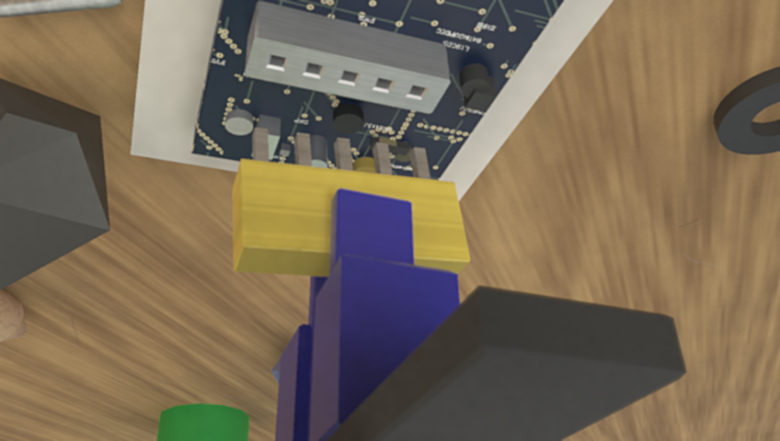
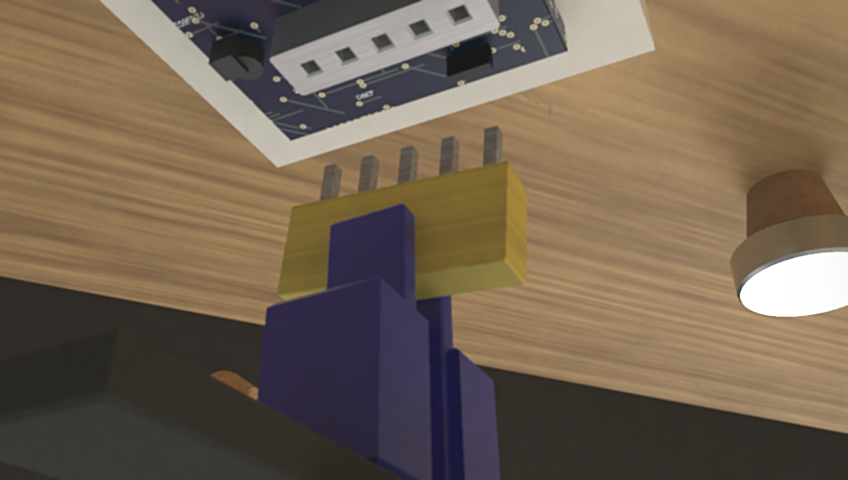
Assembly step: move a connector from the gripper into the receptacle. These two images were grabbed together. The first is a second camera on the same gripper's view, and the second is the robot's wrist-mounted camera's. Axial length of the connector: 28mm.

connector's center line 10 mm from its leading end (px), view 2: (405, 197)
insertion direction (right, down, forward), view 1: [-0.04, -0.85, 0.53]
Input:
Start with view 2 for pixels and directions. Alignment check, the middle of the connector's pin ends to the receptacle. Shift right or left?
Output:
left
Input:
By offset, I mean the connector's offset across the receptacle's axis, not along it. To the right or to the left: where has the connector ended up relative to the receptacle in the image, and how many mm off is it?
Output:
To the right, 6 mm
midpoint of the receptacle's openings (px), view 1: (349, 78)
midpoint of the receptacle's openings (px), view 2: (381, 43)
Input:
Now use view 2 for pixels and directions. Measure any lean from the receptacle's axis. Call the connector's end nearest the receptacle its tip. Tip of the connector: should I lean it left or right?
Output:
Left.
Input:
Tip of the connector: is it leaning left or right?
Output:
Right.
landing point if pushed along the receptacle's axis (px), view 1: (340, 57)
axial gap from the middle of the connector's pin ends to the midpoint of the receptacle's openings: 23 mm
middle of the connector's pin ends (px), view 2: (409, 150)
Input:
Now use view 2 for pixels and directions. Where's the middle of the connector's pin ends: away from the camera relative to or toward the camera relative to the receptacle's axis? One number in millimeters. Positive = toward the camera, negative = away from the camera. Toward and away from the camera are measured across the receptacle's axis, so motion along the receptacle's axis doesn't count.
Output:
-3
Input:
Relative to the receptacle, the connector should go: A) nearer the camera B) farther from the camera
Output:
A
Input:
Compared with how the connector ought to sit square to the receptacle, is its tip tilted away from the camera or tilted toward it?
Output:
Toward it
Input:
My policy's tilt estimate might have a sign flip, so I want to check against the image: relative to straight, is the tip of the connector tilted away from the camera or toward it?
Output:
The tip is tilted toward the camera.
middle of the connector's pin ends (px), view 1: (341, 142)
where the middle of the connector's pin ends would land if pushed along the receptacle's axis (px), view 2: (411, 56)
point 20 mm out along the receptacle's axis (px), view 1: (350, 150)
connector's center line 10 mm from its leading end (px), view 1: (346, 184)
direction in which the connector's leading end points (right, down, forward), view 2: [0.07, -0.87, 0.48]
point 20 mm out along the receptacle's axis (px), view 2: (377, 125)
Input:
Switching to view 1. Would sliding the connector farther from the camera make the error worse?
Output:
No
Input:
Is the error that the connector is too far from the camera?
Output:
No
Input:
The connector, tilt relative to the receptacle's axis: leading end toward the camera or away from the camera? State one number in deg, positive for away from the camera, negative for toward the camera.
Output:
-0.6
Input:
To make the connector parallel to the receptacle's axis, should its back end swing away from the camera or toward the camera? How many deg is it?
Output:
0.6° toward
